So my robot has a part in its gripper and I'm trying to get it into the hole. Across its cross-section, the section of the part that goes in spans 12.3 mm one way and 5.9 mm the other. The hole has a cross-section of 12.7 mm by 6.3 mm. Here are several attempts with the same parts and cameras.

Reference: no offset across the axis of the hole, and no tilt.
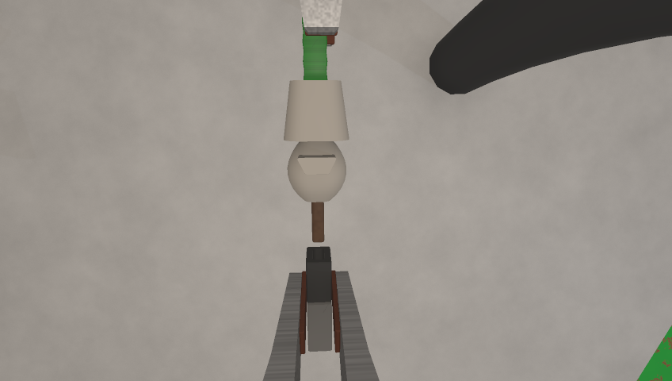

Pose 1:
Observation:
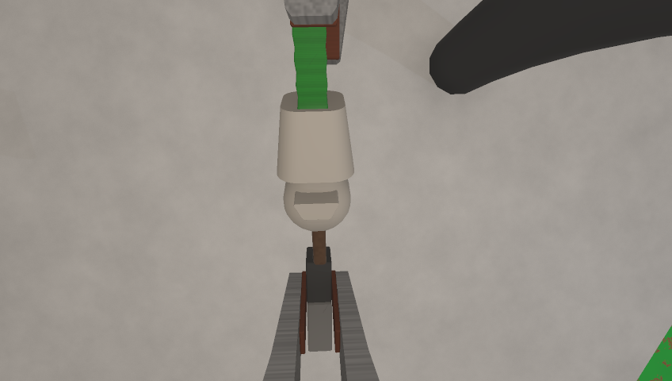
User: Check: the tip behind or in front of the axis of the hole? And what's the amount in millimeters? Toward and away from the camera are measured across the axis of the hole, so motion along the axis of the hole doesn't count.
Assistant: 11 mm in front
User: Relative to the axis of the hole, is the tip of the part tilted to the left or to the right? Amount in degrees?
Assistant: 1° right
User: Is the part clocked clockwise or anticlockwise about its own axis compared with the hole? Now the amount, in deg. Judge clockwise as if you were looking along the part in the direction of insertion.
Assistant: 1° clockwise
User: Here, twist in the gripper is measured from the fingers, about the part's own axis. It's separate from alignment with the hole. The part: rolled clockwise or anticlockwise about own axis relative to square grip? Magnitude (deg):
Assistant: 5° anticlockwise
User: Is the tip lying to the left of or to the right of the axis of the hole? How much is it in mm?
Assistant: 1 mm right
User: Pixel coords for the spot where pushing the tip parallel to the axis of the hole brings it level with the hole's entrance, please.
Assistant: (320, 263)

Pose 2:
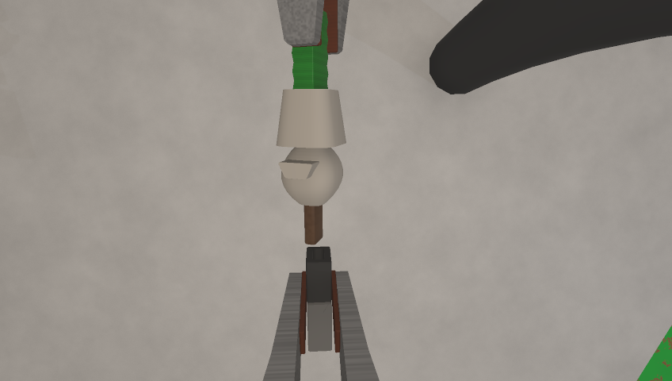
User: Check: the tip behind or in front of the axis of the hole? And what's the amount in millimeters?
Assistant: 5 mm behind
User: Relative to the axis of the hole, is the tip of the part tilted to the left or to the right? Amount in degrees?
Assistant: 0°
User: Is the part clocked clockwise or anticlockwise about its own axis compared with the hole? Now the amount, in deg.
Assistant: 23° clockwise
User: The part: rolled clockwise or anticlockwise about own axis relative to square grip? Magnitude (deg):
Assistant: 0°
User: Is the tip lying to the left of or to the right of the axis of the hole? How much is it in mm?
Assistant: 2 mm left
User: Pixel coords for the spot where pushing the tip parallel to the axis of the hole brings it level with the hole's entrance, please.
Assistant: (314, 250)

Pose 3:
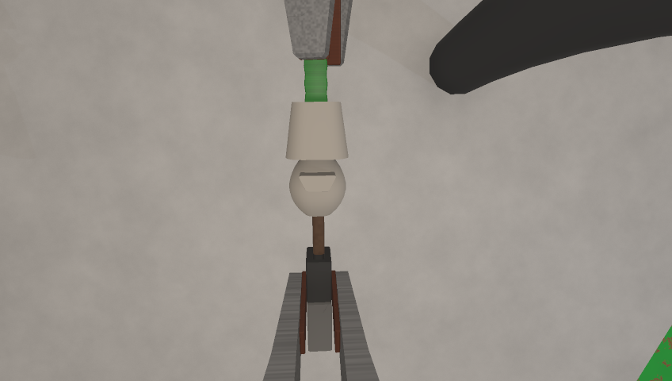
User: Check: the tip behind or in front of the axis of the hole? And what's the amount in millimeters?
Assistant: 5 mm behind
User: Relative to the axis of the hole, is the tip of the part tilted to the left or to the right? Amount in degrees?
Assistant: 0°
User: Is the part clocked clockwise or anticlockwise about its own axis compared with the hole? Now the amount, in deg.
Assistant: 0°
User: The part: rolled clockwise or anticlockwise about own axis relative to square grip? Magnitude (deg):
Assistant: 17° anticlockwise
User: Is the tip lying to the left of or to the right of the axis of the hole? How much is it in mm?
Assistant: 0 mm
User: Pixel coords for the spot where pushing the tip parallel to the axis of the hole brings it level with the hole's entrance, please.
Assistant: (318, 250)

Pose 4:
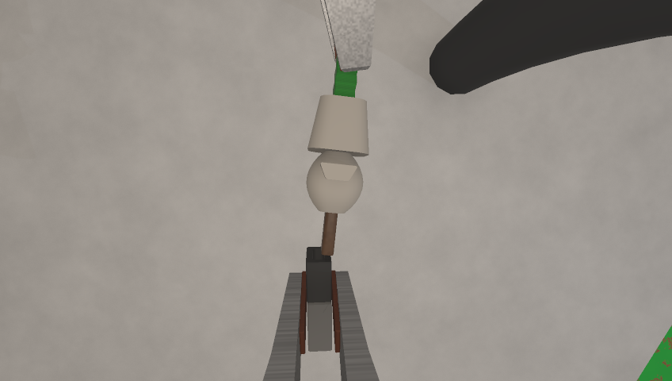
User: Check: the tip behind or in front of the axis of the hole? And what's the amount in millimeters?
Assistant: 3 mm in front
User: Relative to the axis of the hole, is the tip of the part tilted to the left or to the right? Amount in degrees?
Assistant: 7° left
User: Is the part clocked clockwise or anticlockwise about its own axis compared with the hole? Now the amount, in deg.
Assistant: 0°
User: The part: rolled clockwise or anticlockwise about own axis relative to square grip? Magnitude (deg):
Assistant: 3° clockwise
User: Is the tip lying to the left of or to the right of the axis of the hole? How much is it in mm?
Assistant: 4 mm right
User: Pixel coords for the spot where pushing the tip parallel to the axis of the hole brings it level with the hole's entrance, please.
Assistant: (327, 256)

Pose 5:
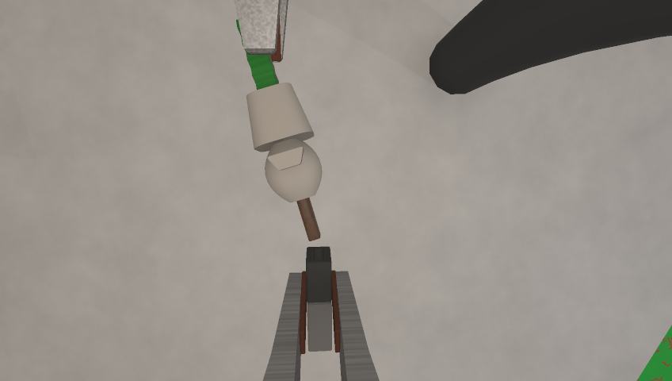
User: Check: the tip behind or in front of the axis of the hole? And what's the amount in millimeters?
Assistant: 0 mm
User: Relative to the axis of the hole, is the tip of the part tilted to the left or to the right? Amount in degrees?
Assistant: 16° right
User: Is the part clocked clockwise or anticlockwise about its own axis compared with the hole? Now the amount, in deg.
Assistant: 0°
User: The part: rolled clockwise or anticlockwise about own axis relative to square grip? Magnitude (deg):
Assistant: 2° anticlockwise
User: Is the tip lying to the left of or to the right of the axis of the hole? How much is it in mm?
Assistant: 2 mm left
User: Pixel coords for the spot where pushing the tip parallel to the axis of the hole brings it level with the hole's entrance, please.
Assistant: (315, 254)

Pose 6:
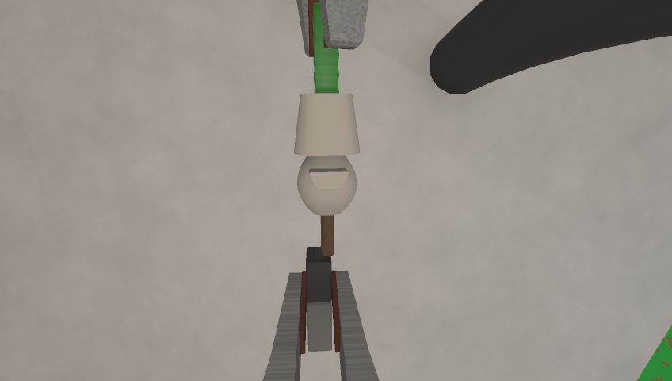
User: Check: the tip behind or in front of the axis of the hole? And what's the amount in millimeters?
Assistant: 4 mm in front
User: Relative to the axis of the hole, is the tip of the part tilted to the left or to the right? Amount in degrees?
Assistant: 0°
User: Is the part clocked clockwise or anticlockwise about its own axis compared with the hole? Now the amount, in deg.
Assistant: 1° anticlockwise
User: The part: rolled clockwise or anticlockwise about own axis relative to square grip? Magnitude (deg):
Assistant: 16° clockwise
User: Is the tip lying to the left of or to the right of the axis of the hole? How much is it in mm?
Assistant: 4 mm right
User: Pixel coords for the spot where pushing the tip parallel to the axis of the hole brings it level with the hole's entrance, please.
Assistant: (327, 256)

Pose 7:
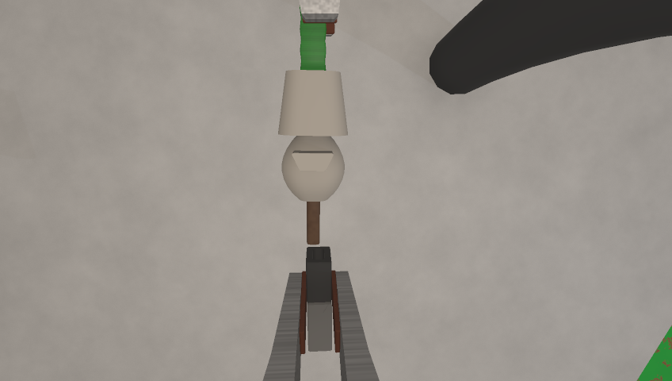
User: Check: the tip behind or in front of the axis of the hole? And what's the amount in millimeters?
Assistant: 9 mm in front
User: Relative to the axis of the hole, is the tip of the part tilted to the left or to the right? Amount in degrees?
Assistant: 1° left
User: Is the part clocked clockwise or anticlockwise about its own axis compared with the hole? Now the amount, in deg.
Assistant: 0°
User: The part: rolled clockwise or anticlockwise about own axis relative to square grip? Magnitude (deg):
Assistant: 0°
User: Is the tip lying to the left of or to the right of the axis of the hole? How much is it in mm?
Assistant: 2 mm left
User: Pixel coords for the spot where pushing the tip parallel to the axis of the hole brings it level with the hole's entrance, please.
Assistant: (313, 262)
